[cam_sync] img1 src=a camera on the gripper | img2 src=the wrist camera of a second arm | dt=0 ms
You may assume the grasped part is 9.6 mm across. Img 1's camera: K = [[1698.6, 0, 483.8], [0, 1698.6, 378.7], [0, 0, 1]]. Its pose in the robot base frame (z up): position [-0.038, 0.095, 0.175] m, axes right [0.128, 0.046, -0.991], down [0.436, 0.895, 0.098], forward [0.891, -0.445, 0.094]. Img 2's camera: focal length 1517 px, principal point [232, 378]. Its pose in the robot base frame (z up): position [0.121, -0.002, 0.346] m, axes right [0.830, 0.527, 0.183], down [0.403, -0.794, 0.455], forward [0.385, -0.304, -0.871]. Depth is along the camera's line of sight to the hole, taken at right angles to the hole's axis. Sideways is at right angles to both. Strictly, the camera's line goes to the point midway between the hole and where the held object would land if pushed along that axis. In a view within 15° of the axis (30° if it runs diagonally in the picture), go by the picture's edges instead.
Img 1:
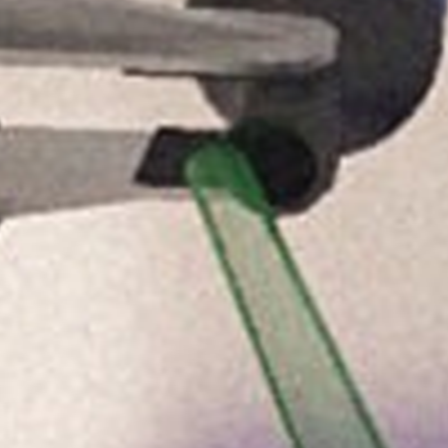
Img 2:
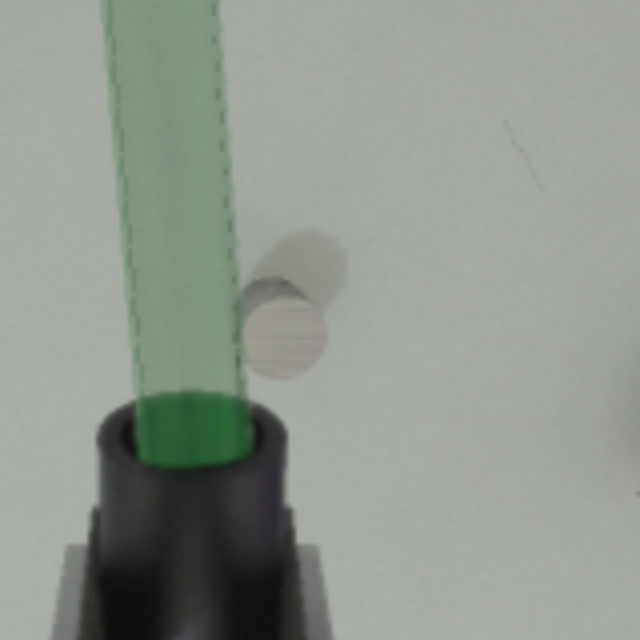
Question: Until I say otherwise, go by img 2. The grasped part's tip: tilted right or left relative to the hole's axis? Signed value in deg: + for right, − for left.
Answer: 5

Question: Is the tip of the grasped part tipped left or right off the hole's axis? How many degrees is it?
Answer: Right, 5°

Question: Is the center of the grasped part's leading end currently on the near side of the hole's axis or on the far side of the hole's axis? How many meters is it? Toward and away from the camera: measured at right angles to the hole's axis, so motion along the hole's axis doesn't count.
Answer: Near side, 0.008 m

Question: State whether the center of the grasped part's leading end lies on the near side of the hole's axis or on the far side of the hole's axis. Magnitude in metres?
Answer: Near side, 0.008 m

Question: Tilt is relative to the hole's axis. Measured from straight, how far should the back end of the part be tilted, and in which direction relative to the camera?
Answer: 18°, toward the camera

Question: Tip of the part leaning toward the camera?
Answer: Yes
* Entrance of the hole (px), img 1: [274, 167]
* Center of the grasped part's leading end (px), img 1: [218, 175]
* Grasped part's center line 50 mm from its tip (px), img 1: [279, 314]
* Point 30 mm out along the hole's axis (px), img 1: [246, 260]
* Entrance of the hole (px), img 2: [192, 434]
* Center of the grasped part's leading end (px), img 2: [196, 452]
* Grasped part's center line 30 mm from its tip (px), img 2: [167, 95]
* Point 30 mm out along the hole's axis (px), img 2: [192, 114]
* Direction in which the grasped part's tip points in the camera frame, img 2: [0.07, 0.98, 0.16]
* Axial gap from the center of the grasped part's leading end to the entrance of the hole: 0.003 m
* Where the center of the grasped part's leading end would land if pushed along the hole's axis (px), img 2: [196, 480]
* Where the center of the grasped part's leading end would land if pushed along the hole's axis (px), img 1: [220, 167]

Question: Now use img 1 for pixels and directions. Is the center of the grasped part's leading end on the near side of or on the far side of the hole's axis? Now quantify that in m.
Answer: Far side, 0.003 m

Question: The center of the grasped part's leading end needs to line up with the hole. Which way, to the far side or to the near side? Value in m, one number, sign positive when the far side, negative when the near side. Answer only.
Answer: -0.003
